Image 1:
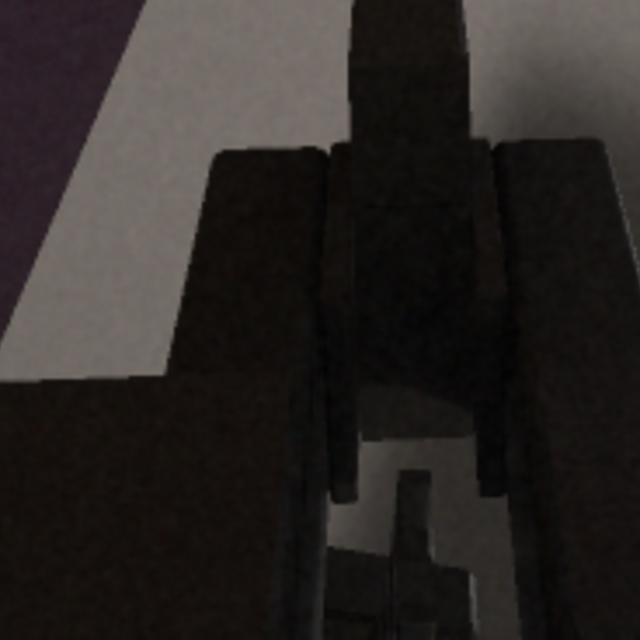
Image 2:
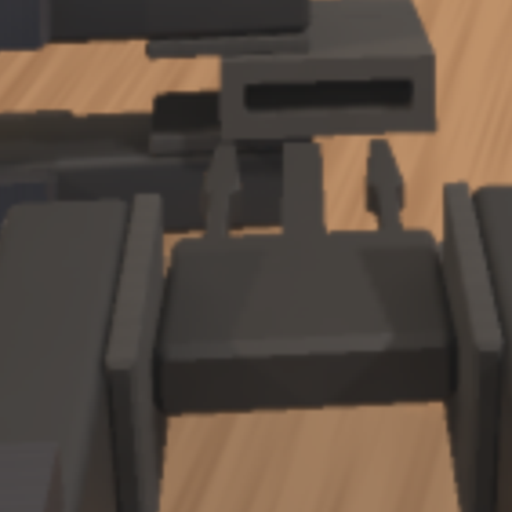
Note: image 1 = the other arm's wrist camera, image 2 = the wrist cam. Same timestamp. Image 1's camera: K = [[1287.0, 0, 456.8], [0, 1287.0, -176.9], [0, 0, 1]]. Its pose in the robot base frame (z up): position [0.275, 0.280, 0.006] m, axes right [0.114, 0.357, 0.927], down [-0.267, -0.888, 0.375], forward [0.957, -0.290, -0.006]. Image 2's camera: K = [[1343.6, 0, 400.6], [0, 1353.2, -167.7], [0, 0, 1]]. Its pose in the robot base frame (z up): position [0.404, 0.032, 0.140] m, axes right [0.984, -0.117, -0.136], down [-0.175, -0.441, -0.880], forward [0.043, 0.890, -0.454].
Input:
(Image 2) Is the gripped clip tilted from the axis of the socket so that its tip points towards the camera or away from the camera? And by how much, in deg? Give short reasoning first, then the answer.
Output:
If it were straight, the gripped clip would be seen about 18° from end-on
It's seen about 24° from end-on
Its rear end leans 24 - 18 = 6° away from the camera, so its tip points towards the camera
Final answer: towards, 6°
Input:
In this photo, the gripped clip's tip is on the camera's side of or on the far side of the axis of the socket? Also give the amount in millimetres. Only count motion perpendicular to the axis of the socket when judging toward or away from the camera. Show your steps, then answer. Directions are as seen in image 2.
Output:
Image 2: tip at [302, 156], socket at [328, 97]
Image 1: tip at [416, 540], socket at [414, 337]
Let g be the gap along the axis, d the offset away from image 2's camera, and s the offset to the right in image 2
s ≈ -3.9 mm
In image 2 it looks 6.7 mm out along the axis: 0.28 g + 0.96 d + 0.04 s = 6.7
In image 1 it looks 21.5 mm out along the axis: 0.78 g - 0.03 d - 0.62 s = 21.5
Solving: g = 24.5 mm, d = 0.0 mm
Final answer: 0.0 mm
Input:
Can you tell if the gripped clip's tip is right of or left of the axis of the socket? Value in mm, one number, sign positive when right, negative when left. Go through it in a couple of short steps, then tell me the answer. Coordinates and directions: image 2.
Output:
Tip at [302, 156], socket at [328, 97]
Gap along the axis ≈ 24.4 mm
Pushed straight in, it lands at [301, 100]
Its miss has a component of 27.8 px left
Scale that way ≈ 7.1 px/mm
Offset = 27.8 / 7.1 = 3.9 mm
Final answer: -3.9
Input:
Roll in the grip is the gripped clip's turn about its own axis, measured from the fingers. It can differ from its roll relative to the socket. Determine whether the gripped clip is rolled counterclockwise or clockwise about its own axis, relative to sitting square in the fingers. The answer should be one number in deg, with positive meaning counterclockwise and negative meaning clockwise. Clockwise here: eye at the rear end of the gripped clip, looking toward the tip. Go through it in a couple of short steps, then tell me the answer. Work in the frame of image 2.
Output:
Across its tip, its midline runs from [216, 160] to [388, 153]
Square in the fingers, that would run from [216, 160] to [388, 153]
So it's rolled about 0°
Final answer: 0
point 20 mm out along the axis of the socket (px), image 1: [417, 482]
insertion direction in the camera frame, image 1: [-0.01, -0.96, -0.29]
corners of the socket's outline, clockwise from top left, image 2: [242, 83], [413, 78], [414, 111], [243, 117]
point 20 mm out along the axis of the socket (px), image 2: [333, 142]
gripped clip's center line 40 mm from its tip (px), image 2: [305, 337]
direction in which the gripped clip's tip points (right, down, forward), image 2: [-0.08, -0.19, 0.98]
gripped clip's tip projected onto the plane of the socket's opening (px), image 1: [412, 361]
